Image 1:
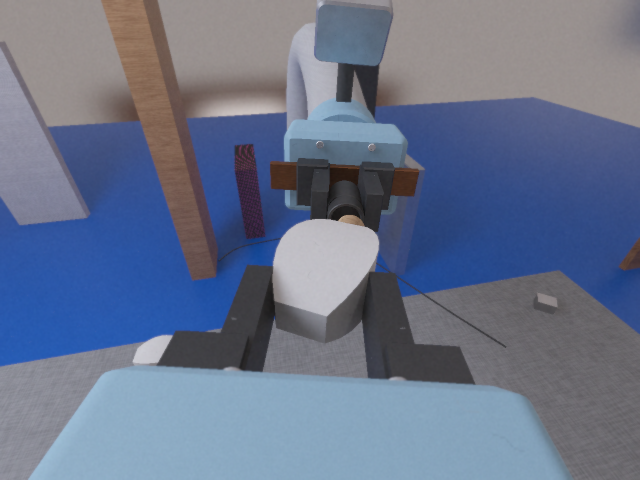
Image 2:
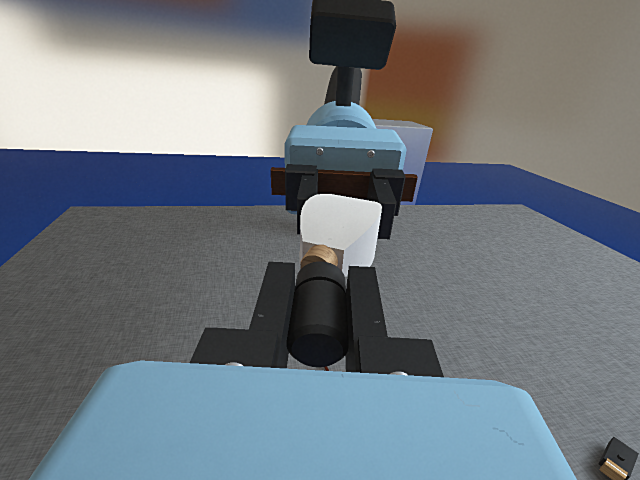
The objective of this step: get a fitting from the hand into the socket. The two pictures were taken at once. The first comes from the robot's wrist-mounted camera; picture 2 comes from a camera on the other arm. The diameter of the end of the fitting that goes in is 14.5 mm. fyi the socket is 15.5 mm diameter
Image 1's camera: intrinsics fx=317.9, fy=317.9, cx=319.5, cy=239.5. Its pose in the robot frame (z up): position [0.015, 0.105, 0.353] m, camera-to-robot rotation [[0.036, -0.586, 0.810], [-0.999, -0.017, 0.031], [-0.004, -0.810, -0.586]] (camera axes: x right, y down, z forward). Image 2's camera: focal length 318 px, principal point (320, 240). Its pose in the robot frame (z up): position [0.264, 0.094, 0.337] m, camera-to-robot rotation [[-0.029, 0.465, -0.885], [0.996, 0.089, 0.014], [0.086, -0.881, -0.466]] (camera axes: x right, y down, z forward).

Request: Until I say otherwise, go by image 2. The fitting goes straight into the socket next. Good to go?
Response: Not yet. Tilt the fitting's rear end 18° left and 2° closer to the camera, pivoting on its leading end. Move the fitting 2.5 mm right. Then slide it straight in.
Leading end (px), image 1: (351, 226)
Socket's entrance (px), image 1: (345, 220)
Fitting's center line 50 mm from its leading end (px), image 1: (317, 289)
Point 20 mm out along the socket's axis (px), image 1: (347, 239)
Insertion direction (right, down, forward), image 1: [0.04, -0.52, 0.85]
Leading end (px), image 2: (315, 269)
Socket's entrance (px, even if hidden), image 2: (320, 280)
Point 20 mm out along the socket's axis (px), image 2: (322, 252)
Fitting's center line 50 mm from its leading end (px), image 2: (346, 221)
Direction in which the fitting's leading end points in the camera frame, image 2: [-0.33, 0.45, -0.83]
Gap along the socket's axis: 7.0 mm
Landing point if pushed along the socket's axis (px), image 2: (314, 280)
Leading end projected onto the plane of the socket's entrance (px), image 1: (350, 220)
